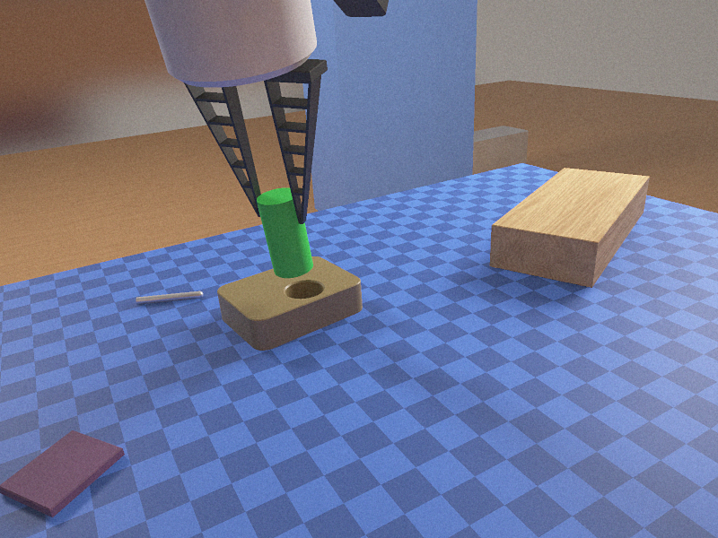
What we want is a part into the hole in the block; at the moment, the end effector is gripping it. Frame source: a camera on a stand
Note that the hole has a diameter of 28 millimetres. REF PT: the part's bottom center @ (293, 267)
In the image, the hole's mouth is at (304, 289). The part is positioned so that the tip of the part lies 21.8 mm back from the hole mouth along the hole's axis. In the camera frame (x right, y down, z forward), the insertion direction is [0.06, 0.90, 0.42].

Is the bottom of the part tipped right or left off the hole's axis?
right

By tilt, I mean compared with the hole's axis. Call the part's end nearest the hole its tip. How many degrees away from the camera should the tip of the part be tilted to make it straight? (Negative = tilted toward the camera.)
-4°

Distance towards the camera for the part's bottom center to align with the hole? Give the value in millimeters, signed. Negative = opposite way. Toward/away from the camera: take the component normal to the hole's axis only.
-9.2

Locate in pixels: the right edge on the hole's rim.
(323, 286)

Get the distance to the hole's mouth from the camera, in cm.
40.8 cm

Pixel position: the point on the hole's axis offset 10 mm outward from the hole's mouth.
(302, 276)

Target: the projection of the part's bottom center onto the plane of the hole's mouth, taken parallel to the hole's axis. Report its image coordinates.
(297, 295)
